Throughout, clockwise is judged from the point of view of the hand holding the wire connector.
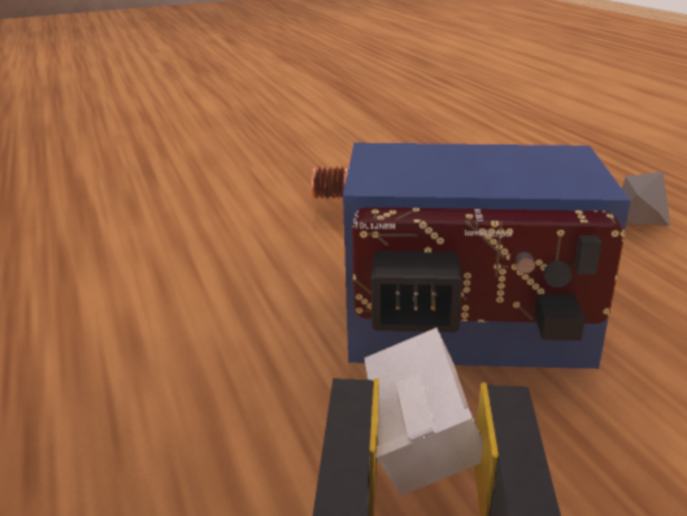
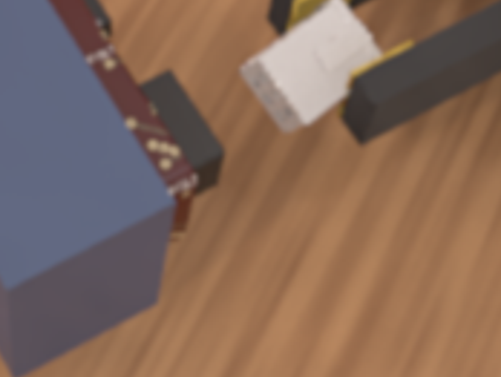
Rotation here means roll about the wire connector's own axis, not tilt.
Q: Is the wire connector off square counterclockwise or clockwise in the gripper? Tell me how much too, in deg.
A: Counterclockwise, 23 deg
